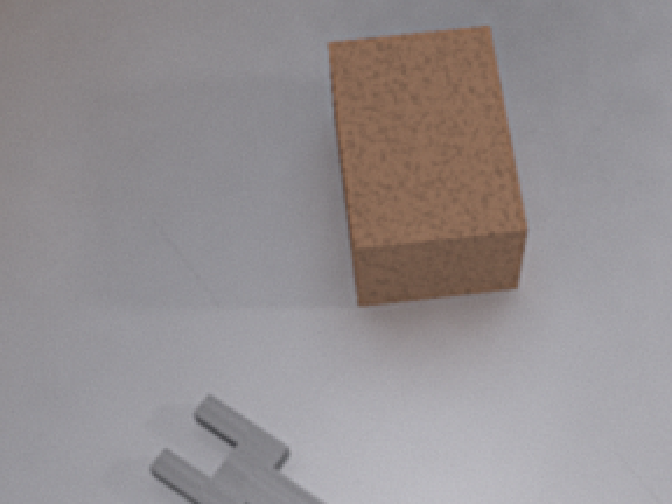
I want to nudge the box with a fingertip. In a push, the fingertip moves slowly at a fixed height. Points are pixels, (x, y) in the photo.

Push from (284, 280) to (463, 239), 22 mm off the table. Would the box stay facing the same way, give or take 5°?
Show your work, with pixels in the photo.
In the photo, it goes mostly right.
The center of mass is at (423, 166). Projected to the push's height, it's at (423, 175).
The push's line passes below the center of mass.
Pushing right, below the center of mass, turns it counterclockwise.
Answer: No.
